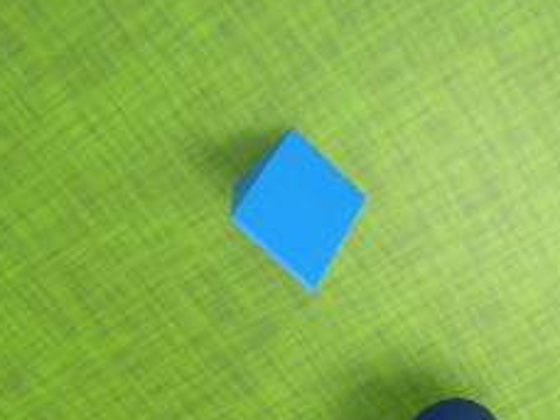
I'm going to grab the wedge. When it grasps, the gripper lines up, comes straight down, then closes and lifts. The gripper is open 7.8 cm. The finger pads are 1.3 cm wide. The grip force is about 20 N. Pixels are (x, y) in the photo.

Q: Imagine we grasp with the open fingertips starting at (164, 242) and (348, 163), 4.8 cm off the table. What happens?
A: The fingers miss it, and close on air.
